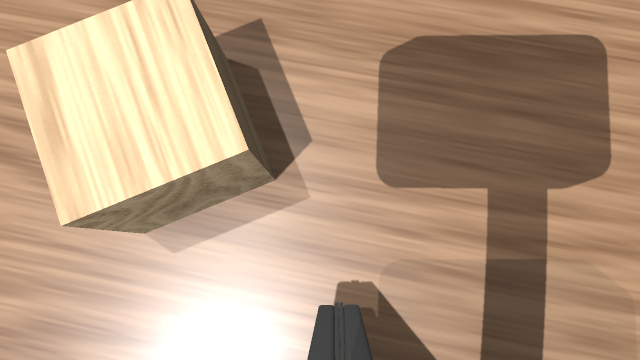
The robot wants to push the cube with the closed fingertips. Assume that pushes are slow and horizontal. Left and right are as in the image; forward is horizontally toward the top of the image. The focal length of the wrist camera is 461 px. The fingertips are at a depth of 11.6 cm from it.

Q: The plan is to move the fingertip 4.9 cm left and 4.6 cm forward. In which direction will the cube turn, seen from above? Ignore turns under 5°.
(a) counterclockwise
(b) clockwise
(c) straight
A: b

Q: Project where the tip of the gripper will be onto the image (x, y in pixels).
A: [156, 148]
